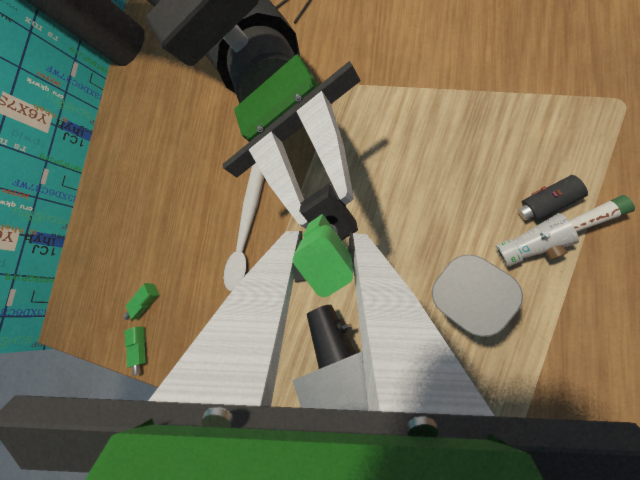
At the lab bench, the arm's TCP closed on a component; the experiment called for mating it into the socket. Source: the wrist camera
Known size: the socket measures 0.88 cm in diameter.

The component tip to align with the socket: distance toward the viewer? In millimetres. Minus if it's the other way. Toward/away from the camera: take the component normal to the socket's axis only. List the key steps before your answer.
Tip at (330, 231), socket at (330, 222)
Gap along the axis ≈ 18.4 mm
Pushed straight in, it lands at (330, 217)
Its miss has a component of 5.5 px toward the viewer
Scale that way ≈ 1.69 px/mm
Offset = 5.5 / 1.69 = 3.3 mm
Final answer: -3.3

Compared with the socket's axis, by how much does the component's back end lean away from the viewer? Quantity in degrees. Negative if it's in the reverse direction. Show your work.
If it were straight, the component would be seen about 25° from end-on
It's seen about 14° from end-on
Its back end leans 25 - 14 = 11° toward the viewer, so its tip points away from the viewer
Final answer: -11

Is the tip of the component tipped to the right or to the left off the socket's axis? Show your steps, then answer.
Tip at (330, 231)
50 mm back along its center line: (323, 266)
If it were straight, that would be at (329, 292)
The difference has a component of 6.5 px to the left
At about 2.88 px/mm, that's 6.5 / 2.88 = 2.3 mm
Its back end leans asin(2.3 / 50) = 3° that way, so its tip points to the right
Final answer: Right

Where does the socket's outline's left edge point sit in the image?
(322, 222)

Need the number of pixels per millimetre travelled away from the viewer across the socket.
1.7
